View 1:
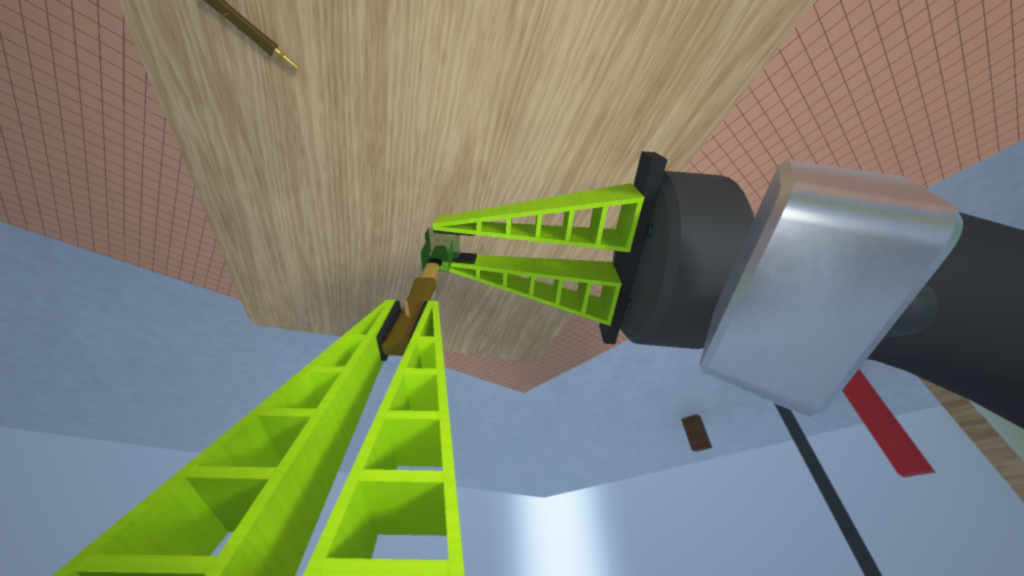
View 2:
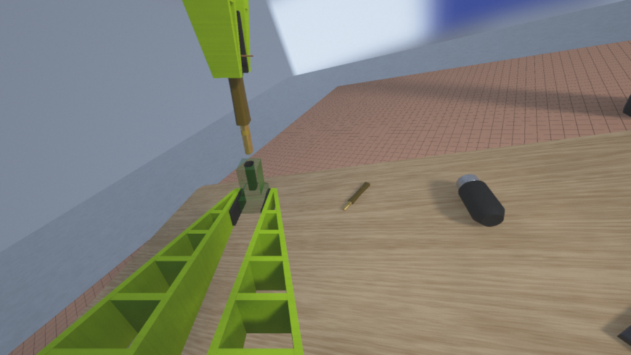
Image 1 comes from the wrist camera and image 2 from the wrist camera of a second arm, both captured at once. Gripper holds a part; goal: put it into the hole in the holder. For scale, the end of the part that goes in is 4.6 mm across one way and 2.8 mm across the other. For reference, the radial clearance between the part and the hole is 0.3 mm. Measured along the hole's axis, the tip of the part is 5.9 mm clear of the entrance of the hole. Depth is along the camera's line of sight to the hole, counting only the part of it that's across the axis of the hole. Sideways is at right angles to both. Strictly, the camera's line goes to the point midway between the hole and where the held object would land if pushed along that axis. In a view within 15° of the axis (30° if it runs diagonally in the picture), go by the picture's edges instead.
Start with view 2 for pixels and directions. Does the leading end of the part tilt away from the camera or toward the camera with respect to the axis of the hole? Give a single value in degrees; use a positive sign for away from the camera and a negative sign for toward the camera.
0
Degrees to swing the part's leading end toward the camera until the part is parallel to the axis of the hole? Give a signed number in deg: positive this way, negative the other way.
0
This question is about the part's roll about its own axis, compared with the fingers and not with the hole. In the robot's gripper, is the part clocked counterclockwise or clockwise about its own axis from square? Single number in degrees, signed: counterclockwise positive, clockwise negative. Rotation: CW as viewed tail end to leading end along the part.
0
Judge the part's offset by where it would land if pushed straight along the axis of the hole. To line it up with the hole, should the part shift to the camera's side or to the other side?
the other side
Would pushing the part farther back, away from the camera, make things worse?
No
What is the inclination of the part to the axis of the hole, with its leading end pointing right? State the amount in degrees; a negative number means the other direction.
0
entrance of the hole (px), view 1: [434, 262]
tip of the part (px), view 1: [433, 266]
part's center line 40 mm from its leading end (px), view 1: [403, 332]
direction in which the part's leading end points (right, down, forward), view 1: [0.01, -0.51, 0.86]
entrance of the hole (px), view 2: [248, 163]
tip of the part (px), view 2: [249, 152]
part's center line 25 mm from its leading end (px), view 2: [237, 87]
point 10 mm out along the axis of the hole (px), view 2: [244, 142]
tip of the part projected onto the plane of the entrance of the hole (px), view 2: [251, 164]
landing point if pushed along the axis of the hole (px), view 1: [436, 259]
